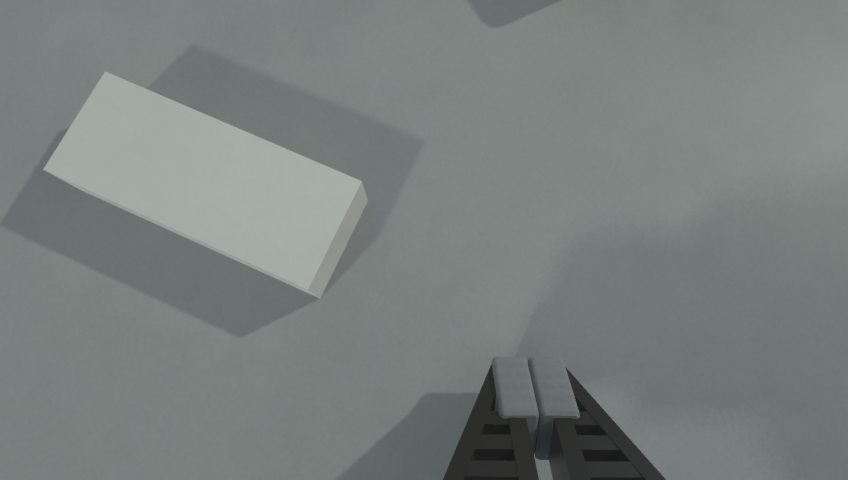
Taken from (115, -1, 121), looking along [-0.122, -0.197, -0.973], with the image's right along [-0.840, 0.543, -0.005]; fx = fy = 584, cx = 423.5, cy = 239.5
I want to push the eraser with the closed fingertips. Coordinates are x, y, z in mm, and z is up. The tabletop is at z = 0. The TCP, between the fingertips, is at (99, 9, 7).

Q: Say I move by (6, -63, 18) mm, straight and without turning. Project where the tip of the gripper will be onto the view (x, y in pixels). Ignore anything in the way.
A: (313, 94)

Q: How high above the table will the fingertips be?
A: 25 mm

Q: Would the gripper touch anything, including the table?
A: No.
